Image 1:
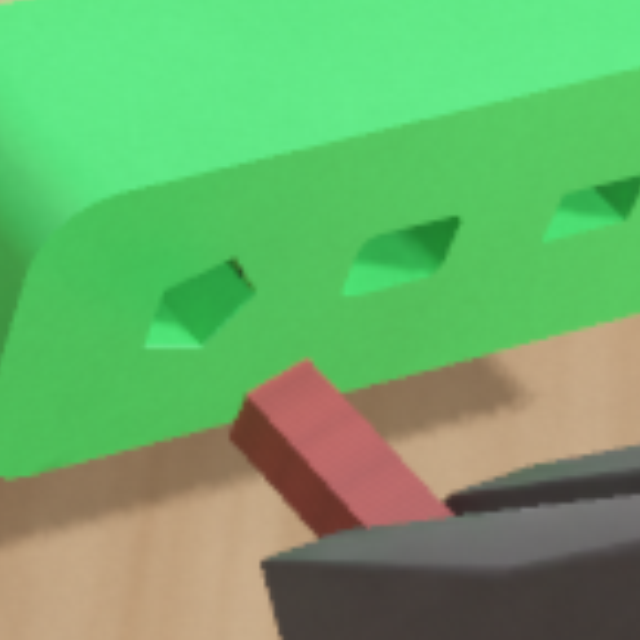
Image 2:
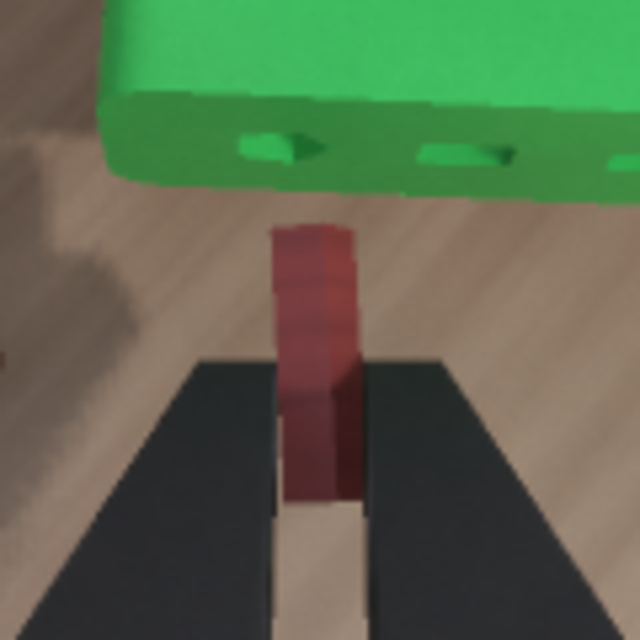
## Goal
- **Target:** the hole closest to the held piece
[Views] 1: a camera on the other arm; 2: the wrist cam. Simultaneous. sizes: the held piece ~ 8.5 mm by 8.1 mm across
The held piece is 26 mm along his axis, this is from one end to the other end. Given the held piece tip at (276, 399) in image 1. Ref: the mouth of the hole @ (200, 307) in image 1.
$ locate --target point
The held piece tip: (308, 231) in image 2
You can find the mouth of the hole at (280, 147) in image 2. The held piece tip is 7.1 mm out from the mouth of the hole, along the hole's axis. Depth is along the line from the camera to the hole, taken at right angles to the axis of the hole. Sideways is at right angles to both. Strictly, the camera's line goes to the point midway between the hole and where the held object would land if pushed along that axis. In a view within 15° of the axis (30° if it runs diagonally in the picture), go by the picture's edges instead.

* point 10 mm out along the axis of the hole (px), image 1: (279, 397)
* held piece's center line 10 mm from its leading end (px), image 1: (364, 496)
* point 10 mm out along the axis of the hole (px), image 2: (277, 248)
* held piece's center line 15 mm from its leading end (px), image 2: (316, 386)
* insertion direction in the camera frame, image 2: [0.02, -0.95, 0.30]
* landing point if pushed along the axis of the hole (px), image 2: (309, 161)
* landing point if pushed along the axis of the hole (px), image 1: (221, 336)
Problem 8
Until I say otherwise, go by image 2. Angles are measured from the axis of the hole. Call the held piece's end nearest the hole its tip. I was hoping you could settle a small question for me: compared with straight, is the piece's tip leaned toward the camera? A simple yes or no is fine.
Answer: Yes
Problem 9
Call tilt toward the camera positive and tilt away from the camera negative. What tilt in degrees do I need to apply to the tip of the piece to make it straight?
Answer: -5°
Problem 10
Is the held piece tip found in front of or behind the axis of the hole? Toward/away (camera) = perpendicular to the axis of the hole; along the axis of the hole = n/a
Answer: behind
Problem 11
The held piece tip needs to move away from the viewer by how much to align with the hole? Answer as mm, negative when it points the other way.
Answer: -4
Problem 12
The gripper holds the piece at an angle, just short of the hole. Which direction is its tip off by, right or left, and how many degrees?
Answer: Left, 5 degrees
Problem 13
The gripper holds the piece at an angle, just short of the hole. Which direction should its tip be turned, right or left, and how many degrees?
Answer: Right, 5 degrees
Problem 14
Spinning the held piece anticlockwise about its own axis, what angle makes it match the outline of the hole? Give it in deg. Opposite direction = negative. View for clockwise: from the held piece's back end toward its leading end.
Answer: -4
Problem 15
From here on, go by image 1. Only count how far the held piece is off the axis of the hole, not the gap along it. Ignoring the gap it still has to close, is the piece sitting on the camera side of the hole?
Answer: No
